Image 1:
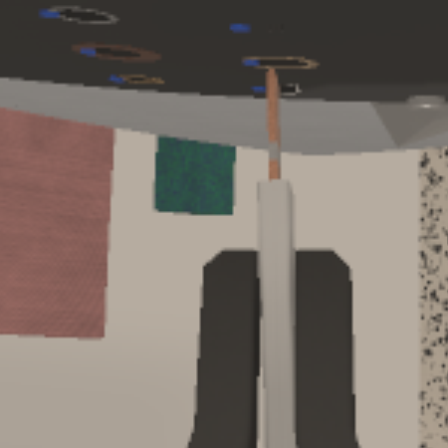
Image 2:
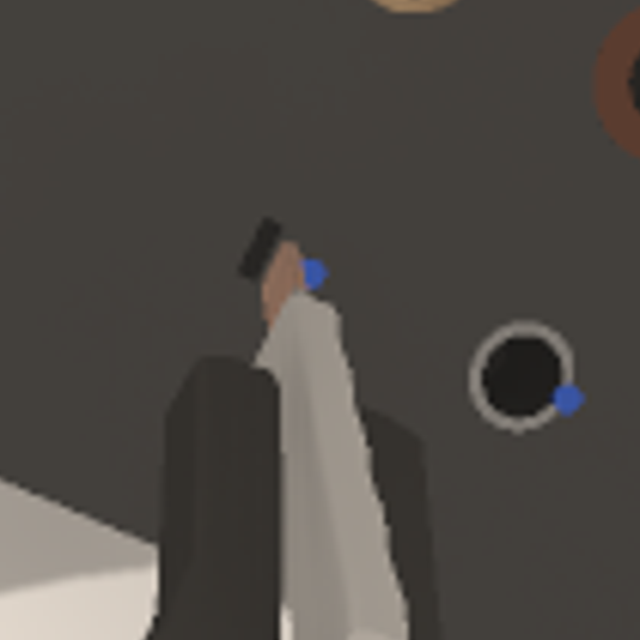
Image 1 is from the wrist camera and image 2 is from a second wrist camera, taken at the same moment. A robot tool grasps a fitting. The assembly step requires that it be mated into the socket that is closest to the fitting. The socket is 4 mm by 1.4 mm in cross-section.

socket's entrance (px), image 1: (274, 28)
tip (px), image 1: (273, 73)
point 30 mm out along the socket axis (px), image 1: (266, 314)
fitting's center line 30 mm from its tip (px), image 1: (281, 358)
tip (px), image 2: (278, 262)
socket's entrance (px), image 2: (260, 250)
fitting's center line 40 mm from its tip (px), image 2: (337, 574)
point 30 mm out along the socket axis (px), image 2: (399, 336)
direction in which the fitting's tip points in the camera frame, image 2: [-0.06, -0.45, 0.89]
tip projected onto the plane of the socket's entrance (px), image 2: (260, 250)
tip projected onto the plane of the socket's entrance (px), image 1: (274, 27)

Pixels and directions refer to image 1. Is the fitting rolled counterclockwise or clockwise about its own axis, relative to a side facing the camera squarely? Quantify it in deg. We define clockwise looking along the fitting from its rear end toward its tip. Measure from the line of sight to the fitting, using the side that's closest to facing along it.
Hard to tell from this view: probably between 17 degrees clockwise and 24 degrees counterclockwise. I'd look again from closer, or from another side.

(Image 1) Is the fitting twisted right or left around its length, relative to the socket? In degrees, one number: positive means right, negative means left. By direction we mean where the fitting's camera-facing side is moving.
-4

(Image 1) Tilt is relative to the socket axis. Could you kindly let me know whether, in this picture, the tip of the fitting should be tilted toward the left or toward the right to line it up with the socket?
The tip should be tilted toward the right.

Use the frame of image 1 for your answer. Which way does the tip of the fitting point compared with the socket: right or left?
Left

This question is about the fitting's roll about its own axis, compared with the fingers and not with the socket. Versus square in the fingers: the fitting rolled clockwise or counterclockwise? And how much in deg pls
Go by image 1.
0 degrees

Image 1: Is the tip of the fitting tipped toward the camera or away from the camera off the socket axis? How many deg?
away, 16 degrees

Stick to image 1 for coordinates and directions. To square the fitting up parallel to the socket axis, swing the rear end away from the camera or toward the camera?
away
